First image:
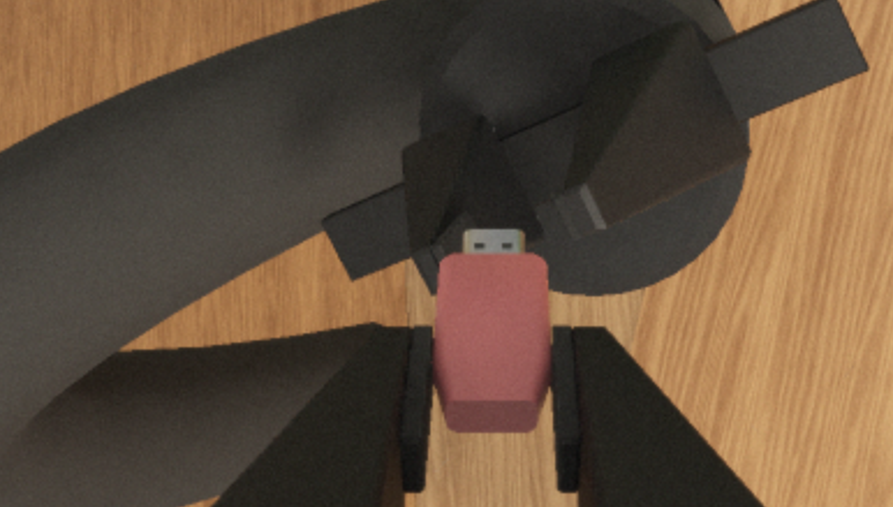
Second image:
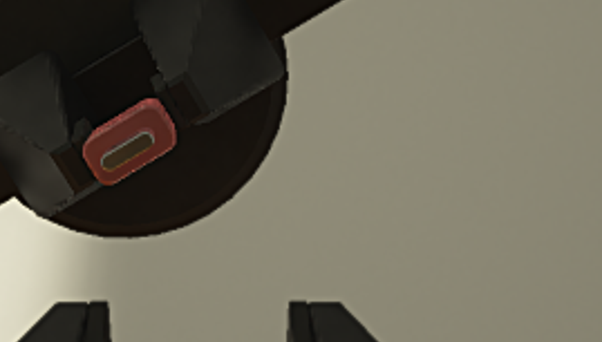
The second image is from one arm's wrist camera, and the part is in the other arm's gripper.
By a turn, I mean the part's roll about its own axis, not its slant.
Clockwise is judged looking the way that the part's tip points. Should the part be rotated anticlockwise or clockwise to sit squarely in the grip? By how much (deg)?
0°
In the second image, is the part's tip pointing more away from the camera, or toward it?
toward
